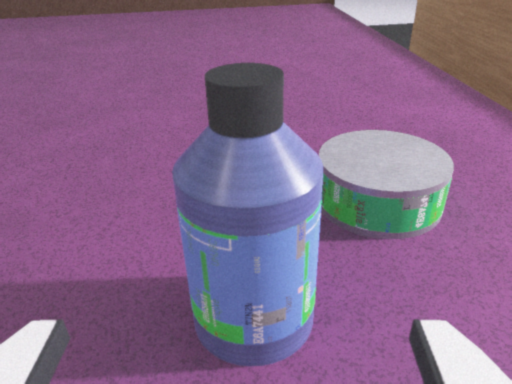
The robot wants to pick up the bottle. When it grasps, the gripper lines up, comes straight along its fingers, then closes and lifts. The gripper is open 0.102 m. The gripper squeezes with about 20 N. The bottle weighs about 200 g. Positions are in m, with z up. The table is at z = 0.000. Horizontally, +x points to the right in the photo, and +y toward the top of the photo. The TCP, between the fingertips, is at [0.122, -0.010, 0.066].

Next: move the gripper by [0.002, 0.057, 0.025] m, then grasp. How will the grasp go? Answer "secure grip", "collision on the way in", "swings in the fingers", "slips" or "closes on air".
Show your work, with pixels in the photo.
Open fingertips: [112, 164] and [382, 160]
Their height above the table: 0.092 m
Way in: clear.
The fingers overlap it by 0.021 m from their tips.
They meet a corner or a slope.
That's too steep for friction to hold.
Answer: slips
